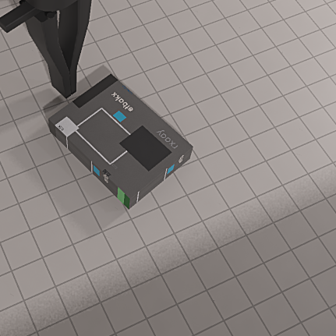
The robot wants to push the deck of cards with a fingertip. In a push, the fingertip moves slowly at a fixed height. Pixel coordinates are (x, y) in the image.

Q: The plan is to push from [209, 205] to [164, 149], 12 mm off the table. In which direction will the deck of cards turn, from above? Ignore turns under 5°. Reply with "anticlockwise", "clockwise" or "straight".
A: anticlockwise
